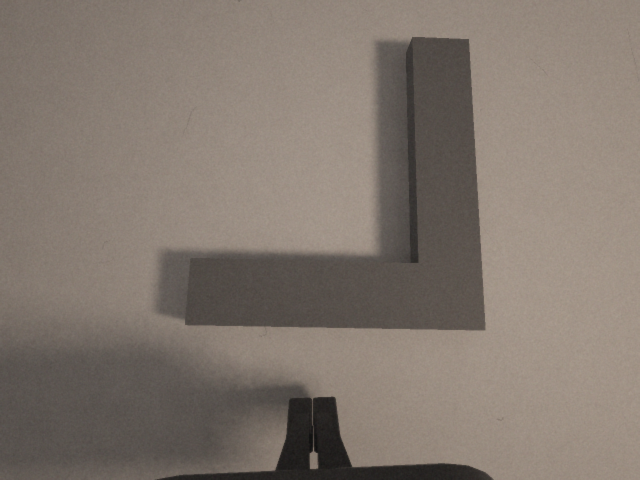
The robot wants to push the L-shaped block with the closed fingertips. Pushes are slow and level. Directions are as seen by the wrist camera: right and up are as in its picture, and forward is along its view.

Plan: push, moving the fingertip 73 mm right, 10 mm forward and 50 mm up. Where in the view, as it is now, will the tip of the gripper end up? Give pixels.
[477, 282]

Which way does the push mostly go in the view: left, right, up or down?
right

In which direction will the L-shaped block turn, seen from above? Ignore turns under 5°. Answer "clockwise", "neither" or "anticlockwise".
anticlockwise
